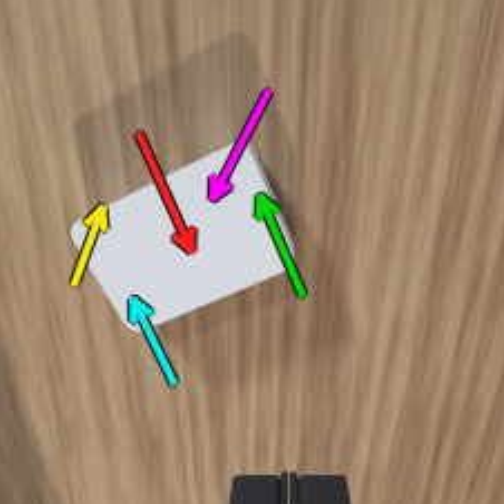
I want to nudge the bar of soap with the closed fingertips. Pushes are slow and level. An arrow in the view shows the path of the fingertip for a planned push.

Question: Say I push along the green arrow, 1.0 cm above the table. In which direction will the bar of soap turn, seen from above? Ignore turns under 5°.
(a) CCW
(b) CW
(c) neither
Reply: a
